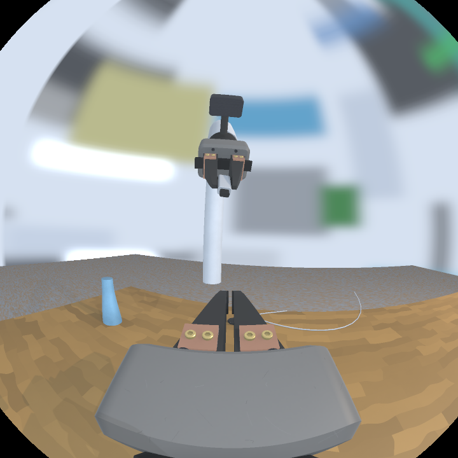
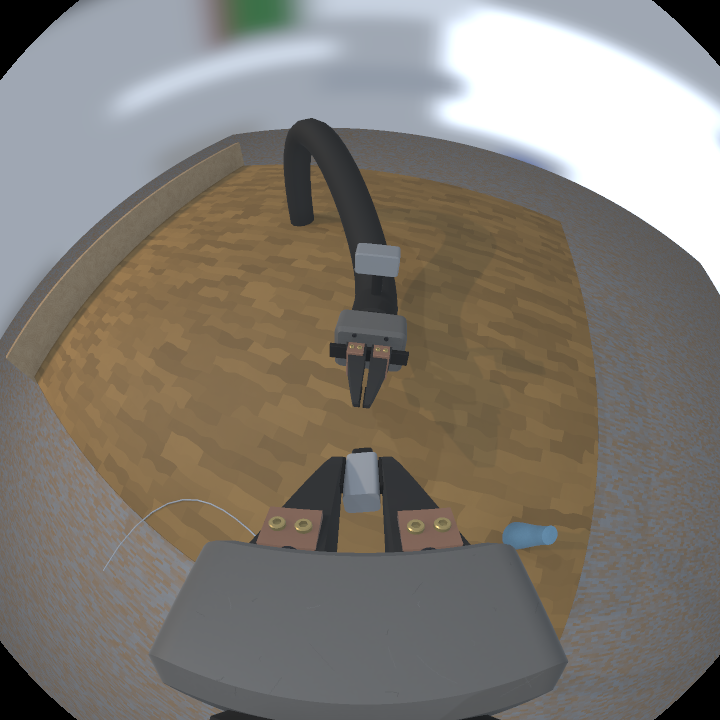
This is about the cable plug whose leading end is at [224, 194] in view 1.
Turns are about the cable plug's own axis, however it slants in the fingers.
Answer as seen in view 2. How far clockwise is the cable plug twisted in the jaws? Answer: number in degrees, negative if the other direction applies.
-7
